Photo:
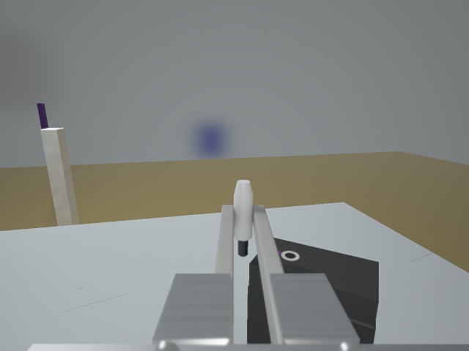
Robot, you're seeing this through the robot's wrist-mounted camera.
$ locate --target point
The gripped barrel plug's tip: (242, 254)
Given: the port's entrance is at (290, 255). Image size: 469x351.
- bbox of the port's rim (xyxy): [284, 252, 295, 258]
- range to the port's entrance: 15.3 cm
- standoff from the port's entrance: 1.4 mm
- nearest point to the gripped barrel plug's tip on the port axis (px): (290, 253)
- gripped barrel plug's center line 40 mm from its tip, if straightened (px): (243, 183)
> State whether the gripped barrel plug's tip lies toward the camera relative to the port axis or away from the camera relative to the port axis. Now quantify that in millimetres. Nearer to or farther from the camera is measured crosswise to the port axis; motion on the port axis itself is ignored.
toward, 5.1 mm
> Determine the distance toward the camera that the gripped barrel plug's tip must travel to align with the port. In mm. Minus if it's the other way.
-5.1
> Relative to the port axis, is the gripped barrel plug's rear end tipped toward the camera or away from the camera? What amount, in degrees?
0°
